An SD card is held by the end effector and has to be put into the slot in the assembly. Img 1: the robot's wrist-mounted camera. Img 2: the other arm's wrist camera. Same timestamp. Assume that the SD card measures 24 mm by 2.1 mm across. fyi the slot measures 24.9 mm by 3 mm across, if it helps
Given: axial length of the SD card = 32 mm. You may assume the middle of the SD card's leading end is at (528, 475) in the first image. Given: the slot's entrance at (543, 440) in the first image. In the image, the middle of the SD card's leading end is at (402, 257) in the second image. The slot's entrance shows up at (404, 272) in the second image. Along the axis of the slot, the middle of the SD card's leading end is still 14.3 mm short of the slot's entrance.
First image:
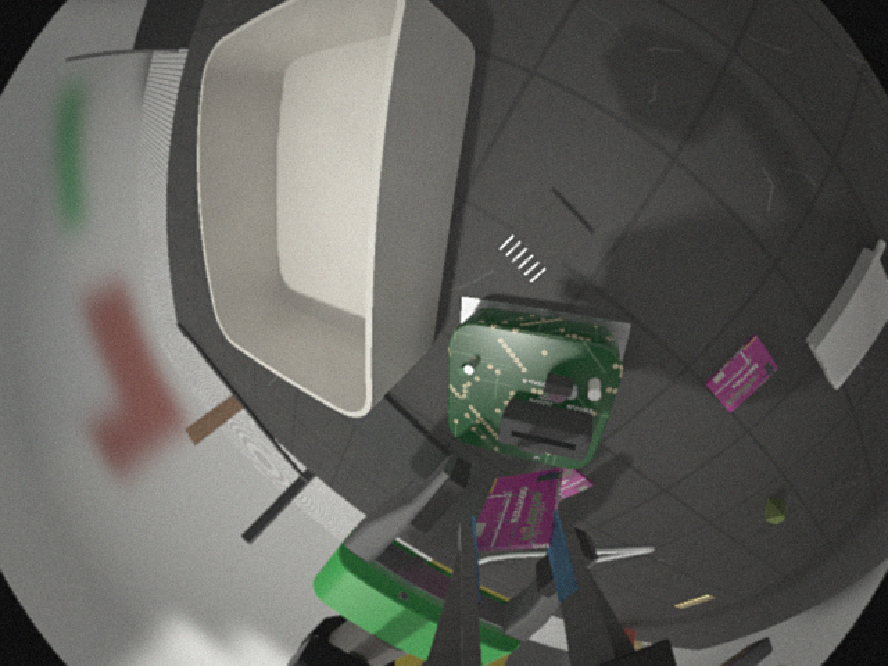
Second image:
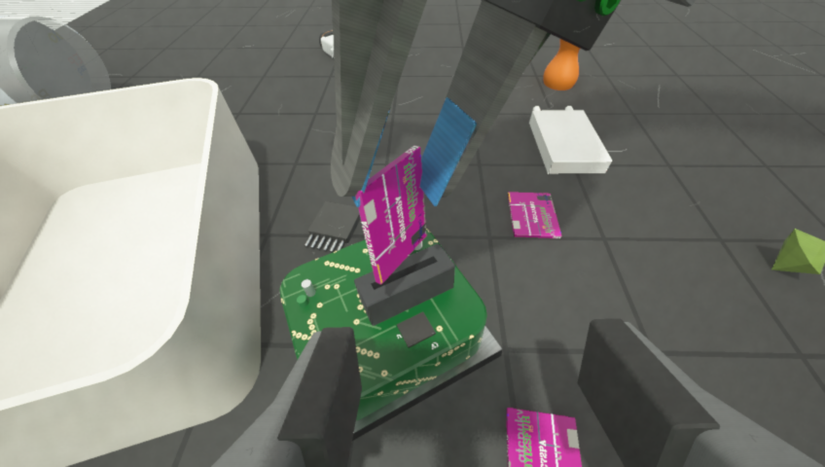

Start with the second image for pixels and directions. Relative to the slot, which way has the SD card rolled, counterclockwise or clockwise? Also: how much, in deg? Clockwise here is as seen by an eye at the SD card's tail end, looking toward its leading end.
29 deg counterclockwise
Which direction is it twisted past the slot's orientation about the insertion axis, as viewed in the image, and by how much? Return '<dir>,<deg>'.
counterclockwise,29
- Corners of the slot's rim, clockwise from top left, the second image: (370, 283), (433, 255), (437, 261), (374, 290)
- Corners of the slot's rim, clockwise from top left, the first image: (511, 430), (576, 444), (574, 450), (510, 435)
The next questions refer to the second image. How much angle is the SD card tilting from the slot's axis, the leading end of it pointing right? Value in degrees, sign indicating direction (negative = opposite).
0
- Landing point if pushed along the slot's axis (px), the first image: (536, 448)
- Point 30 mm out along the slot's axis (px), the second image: (396, 210)
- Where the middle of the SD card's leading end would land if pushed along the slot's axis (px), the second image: (406, 283)
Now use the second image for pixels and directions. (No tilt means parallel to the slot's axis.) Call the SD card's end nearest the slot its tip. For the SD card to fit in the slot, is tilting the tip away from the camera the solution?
Yes
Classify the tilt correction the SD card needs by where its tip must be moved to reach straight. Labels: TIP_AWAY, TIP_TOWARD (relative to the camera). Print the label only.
TIP_AWAY
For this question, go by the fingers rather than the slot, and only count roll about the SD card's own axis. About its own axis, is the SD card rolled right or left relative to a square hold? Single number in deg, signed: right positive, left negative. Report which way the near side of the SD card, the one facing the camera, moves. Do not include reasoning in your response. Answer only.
+26
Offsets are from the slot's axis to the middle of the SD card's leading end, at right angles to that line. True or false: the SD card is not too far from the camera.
True
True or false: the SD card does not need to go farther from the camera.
False
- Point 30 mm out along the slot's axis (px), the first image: (525, 503)
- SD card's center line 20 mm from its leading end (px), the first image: (516, 517)
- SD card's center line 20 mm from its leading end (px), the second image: (395, 205)
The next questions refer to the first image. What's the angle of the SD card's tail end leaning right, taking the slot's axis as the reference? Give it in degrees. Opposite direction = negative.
+2
